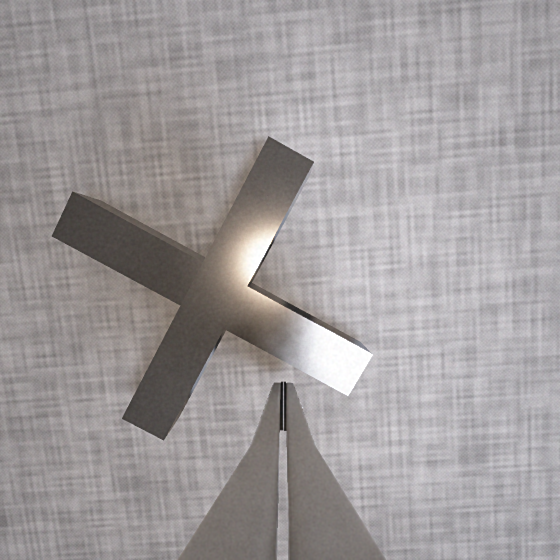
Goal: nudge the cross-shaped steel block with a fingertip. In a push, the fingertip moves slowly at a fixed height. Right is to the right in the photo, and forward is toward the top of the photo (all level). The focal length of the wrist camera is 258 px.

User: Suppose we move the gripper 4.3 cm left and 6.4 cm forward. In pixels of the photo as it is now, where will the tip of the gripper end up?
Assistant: (204, 273)

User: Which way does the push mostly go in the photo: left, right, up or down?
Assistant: up

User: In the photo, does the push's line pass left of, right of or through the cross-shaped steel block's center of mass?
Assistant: Through it

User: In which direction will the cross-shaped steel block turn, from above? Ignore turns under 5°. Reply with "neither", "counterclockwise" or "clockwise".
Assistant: neither
